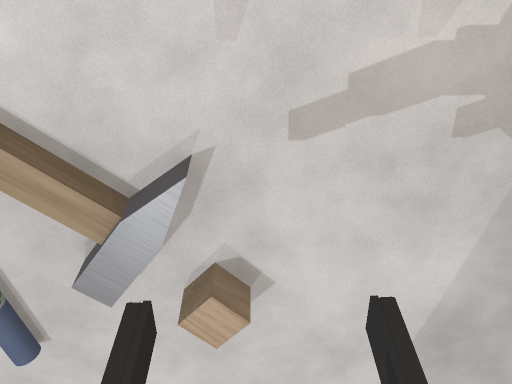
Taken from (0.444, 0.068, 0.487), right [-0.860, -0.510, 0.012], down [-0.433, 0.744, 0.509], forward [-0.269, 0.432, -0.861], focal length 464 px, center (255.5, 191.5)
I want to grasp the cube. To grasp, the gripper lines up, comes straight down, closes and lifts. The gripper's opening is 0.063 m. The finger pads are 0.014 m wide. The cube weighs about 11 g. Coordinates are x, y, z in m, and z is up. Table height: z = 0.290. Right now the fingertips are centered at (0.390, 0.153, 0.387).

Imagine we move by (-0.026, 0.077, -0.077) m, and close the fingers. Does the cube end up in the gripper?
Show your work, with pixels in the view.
Open fingertips: (164, 317) and (283, 315)
Their height above the table: 0.020 m
Way in: clear.
The fingers overlap it by 0.007 m from their tips.
Width at the pads: 0.037 m
Once gripped, the pads press on it head-on.
Weight: about 11 g
Center of mass: (215, 305), 0.002 m horizontally from the middle of where it's gripped
The pads can hold that.
Answer: Yes.

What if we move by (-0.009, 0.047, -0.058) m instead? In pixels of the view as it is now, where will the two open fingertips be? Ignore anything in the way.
(151, 293) and (290, 290)

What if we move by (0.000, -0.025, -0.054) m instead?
(207, 167) and (377, 163)

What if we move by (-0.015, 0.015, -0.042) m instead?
(192, 275) and (351, 272)

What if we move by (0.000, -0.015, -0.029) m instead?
(188, 223) and (376, 219)

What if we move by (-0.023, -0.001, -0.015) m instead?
(226, 305) and (414, 300)
